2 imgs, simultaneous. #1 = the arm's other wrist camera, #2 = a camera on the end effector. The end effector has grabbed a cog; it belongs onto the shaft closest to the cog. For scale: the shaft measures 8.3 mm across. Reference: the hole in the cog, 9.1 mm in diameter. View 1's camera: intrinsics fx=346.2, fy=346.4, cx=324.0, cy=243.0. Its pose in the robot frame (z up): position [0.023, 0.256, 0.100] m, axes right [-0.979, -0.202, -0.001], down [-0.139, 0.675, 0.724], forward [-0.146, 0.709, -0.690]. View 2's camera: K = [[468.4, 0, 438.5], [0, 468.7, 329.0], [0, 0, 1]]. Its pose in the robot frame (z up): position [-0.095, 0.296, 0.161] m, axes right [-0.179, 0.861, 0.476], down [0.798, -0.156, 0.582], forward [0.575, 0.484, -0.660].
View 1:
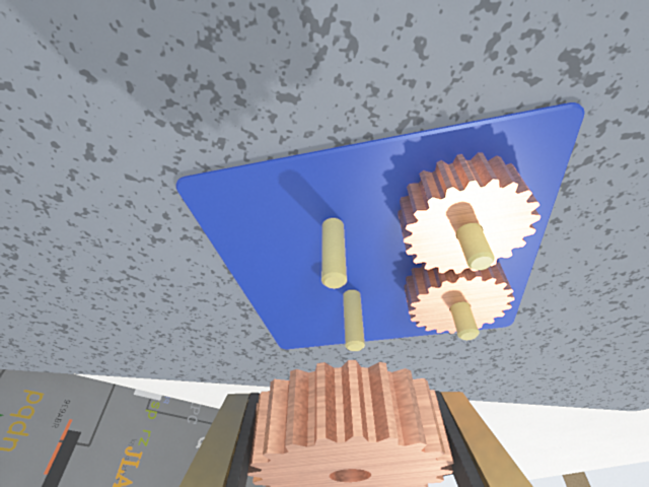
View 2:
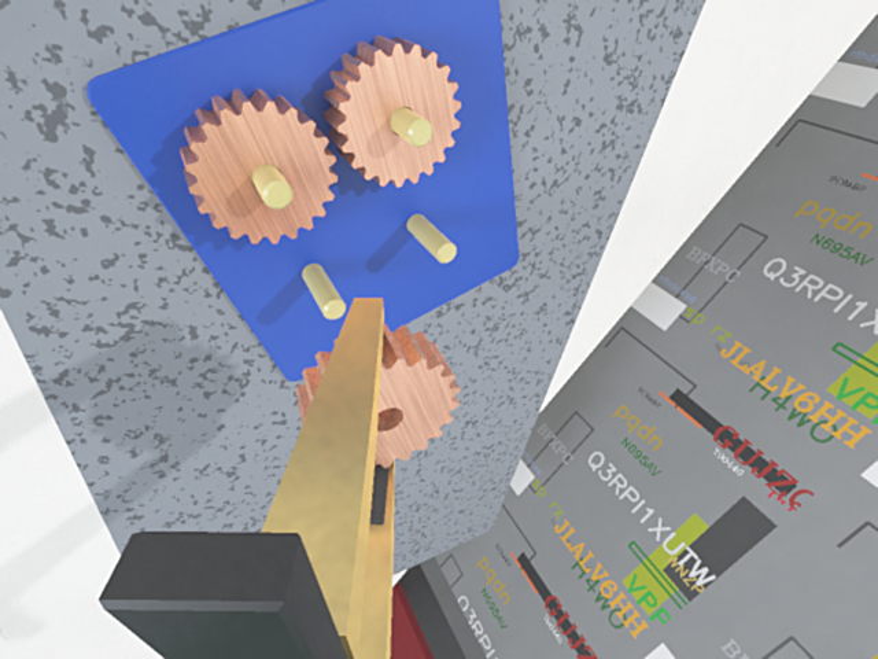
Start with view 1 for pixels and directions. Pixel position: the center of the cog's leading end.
(346, 407)
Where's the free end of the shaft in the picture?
(334, 282)
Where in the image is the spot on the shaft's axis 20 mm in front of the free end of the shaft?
(335, 338)
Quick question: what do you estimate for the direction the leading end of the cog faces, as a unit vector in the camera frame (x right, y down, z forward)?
[-0.01, -0.65, 0.76]
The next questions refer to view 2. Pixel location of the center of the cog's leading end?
(372, 383)
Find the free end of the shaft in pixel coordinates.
(335, 311)
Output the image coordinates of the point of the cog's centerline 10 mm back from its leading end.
(382, 408)
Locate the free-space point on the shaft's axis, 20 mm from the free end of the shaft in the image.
(355, 345)
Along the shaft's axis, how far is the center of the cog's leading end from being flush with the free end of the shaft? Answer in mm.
39.8 mm
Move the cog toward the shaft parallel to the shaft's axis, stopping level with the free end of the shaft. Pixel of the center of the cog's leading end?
(328, 308)
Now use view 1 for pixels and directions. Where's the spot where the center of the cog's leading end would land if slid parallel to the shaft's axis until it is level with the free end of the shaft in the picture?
(340, 278)
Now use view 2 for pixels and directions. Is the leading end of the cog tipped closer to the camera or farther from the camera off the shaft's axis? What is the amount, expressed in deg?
2° farther
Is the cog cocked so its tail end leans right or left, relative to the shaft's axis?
Left
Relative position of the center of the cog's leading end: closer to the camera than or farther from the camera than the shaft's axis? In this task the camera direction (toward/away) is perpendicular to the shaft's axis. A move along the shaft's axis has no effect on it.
Closer
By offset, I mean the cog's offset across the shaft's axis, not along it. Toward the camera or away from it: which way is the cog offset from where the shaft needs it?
Toward
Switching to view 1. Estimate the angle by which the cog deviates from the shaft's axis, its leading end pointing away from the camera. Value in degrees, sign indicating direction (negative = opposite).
+5
